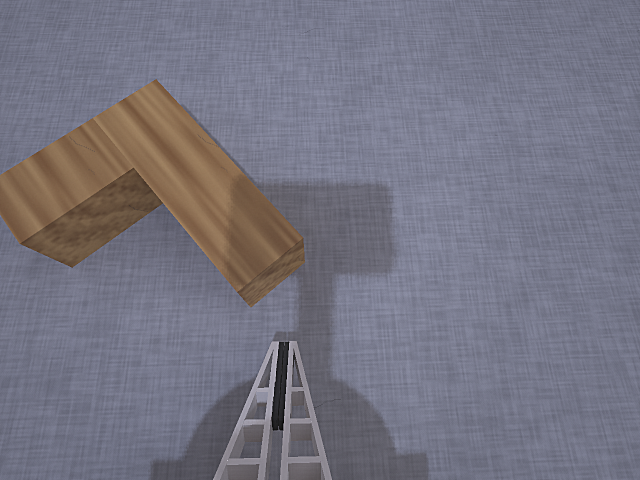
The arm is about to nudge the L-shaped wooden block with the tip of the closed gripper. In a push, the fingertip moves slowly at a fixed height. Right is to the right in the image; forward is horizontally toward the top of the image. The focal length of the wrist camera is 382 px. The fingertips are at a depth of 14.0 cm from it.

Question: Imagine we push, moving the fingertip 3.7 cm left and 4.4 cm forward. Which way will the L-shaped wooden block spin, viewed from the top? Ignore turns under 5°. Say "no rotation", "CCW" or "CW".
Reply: no rotation

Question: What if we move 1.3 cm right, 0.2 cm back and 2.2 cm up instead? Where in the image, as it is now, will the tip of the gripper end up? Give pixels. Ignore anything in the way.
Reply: (322, 349)

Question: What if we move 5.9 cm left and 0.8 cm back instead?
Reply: (118, 368)

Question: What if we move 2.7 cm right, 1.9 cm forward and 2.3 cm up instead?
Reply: (362, 280)

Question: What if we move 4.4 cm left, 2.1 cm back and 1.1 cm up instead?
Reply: (139, 413)

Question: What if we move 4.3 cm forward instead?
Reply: (287, 237)
